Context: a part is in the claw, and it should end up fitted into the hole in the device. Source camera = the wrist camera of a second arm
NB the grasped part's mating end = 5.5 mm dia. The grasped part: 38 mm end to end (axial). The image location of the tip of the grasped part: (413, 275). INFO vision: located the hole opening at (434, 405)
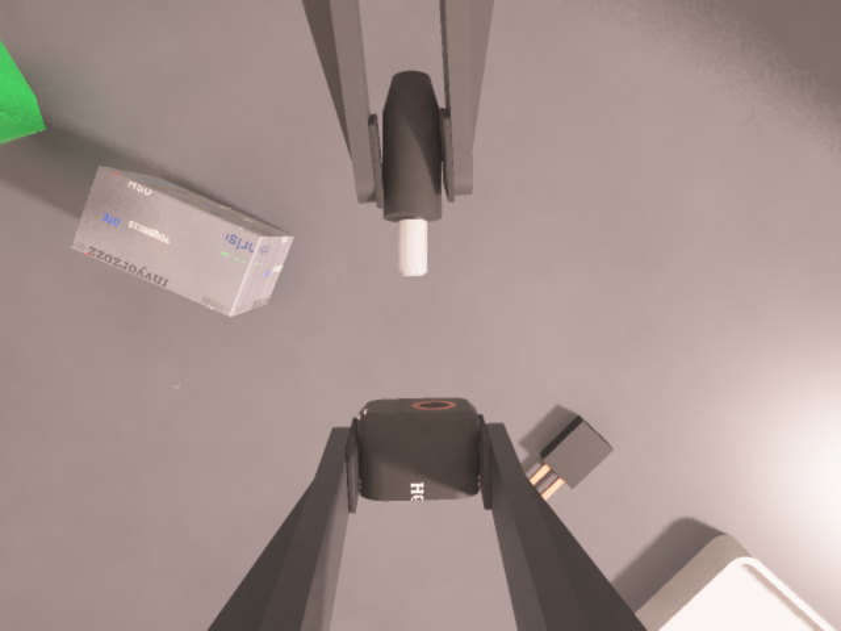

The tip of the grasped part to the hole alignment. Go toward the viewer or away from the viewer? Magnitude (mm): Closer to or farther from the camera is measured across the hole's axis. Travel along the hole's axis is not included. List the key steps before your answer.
Tip at (413, 275), hole at (434, 405)
Gap along the axis ≈ 25.4 mm
Pushed straight in, it lands at (416, 406)
Its miss has a component of 1.2 px toward the viewer
Scale that way ≈ 0.99 px/mm
Offset = 1.2 / 0.99 = 1.2 mm
Answer: Away, 1.2 mm

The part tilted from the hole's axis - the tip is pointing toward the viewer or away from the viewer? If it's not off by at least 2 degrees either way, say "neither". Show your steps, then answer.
If it were straight, the part would be seen about 91° from end-on
It's seen about 96° from end-on
Its tail end leans 96 - 91 = 5° away from the viewer, so its tip points toward the viewer
Answer: Toward

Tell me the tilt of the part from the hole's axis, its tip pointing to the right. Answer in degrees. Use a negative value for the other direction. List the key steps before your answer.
Tip at (413, 275)
30 mm back along its center line: (411, 119)
If it were straight, that would be at (409, 115)
The difference has a component of 2.2 px to the right
At about 5.24 px/mm, that's 2.2 / 5.24 = 0.4 mm
Its tail end leans asin(0.4 / 30) = 1° that way, so its tip points to the left
Answer: -1

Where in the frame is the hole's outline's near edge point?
(434, 408)

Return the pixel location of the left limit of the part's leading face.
(403, 275)

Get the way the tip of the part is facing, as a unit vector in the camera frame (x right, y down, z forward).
[0.01, 1.00, -0.03]

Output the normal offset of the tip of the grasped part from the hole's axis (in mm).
3.7 mm
